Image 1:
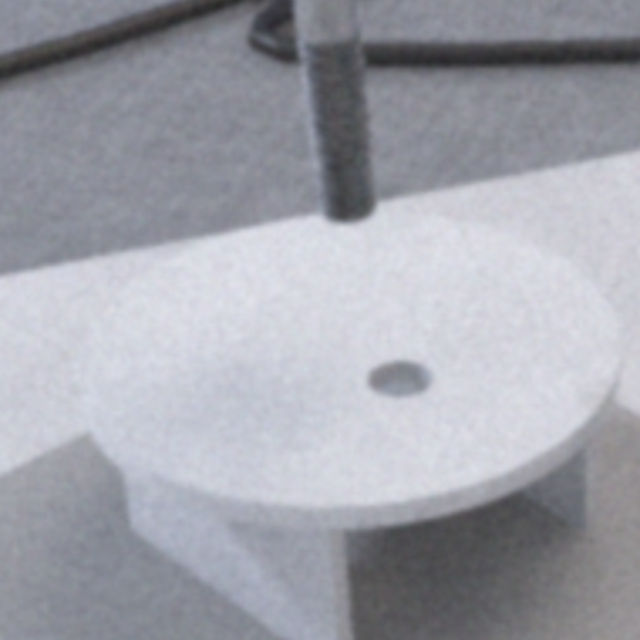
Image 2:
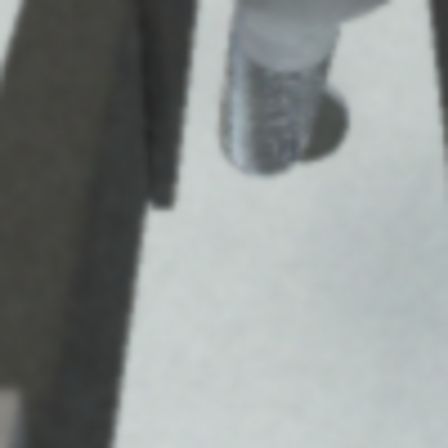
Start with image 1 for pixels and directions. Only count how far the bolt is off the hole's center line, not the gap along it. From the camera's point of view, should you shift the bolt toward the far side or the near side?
The near side

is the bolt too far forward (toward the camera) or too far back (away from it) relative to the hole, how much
too far back, 9.0 mm

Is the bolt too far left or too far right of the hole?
left

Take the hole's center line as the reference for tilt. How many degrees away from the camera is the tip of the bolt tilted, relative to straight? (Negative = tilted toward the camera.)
5°

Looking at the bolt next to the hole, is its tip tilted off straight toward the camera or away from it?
Its tip is tilted off away from the camera.

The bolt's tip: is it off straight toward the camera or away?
Away, by 5°.
